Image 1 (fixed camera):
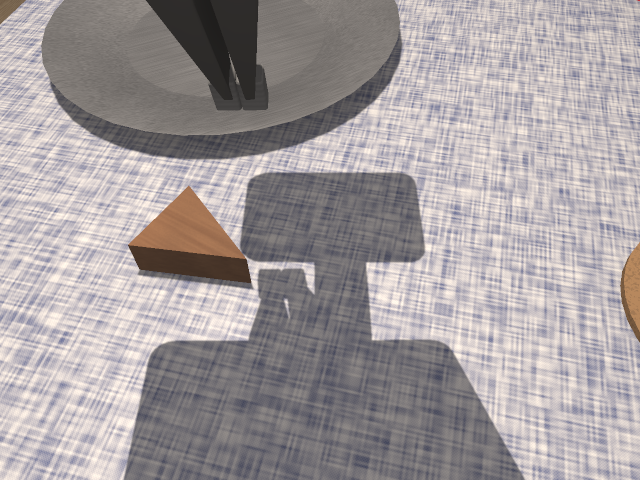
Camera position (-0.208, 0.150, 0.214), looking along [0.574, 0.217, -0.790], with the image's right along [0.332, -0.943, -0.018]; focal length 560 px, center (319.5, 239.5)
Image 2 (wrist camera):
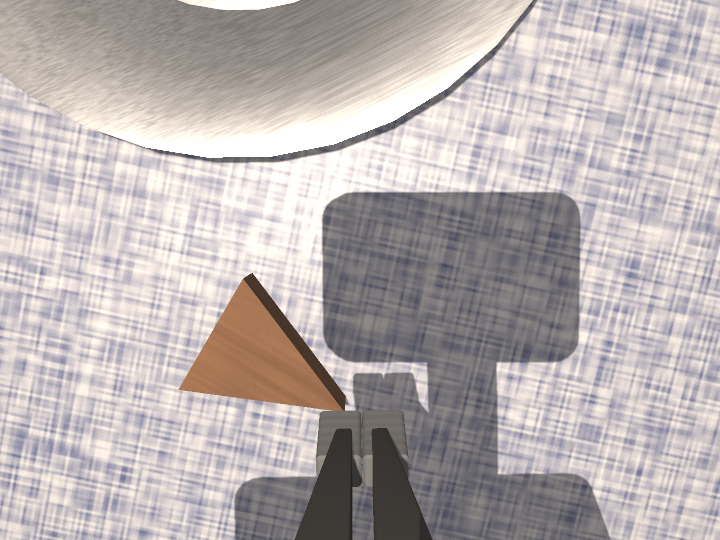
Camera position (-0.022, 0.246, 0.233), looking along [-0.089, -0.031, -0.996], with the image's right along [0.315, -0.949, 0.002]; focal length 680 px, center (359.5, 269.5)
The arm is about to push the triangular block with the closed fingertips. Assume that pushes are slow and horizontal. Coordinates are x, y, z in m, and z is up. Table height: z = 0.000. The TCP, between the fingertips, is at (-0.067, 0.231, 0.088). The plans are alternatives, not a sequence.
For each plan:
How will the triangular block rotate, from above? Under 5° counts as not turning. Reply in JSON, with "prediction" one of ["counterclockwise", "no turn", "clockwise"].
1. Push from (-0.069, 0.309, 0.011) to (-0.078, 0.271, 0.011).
{"prediction": "no turn"}
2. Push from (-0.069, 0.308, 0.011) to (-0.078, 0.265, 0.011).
{"prediction": "no turn"}
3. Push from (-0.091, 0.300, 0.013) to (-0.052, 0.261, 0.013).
{"prediction": "clockwise"}
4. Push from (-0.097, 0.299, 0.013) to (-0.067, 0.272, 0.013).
{"prediction": "clockwise"}
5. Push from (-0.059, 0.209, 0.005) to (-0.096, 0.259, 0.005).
{"prediction": "clockwise"}
